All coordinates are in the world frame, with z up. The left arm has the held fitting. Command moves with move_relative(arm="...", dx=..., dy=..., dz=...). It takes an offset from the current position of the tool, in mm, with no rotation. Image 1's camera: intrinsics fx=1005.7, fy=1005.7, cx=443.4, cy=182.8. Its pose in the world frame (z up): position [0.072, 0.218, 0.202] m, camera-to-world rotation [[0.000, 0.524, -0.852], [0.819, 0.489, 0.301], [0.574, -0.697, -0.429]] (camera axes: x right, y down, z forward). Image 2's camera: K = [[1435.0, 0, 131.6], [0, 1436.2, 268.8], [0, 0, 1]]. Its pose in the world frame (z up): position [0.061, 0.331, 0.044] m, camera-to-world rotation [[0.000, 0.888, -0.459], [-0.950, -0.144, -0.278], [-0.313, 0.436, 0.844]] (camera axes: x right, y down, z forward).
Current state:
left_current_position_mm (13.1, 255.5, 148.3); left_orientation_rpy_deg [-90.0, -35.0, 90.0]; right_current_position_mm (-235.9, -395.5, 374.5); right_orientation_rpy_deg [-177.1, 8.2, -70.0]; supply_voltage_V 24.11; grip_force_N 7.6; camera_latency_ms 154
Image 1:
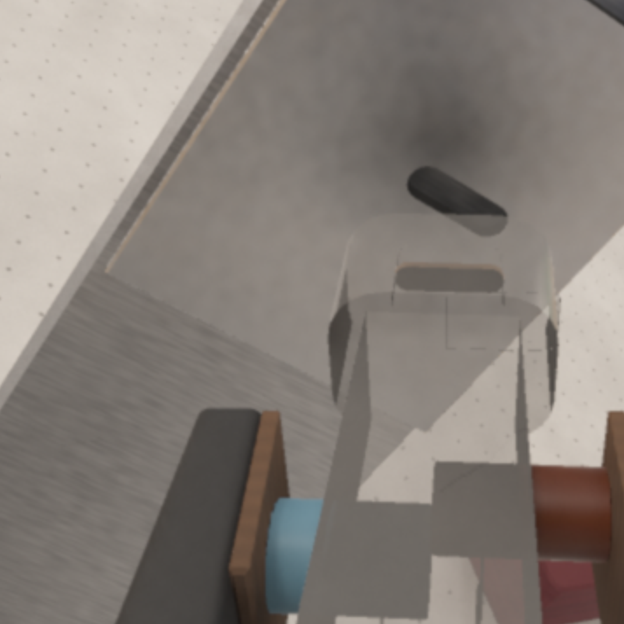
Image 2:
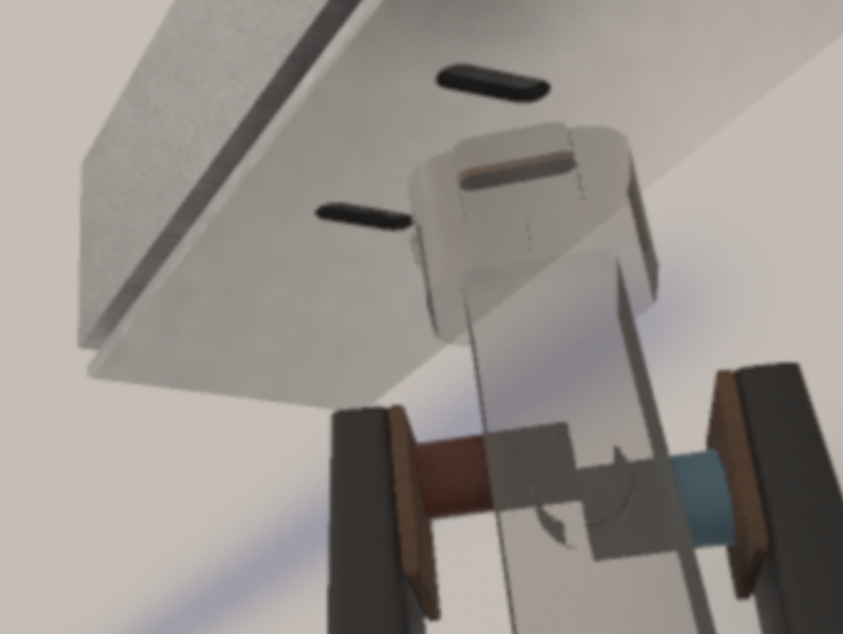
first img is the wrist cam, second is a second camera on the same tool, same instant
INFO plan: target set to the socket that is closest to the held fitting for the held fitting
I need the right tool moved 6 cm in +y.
move_relative(arm="right", dx=0.0, dy=60.0, dz=0.0)
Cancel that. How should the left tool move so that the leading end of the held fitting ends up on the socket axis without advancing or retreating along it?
move_relative(arm="left", dx=0.0, dy=-0.3, dz=2.0)
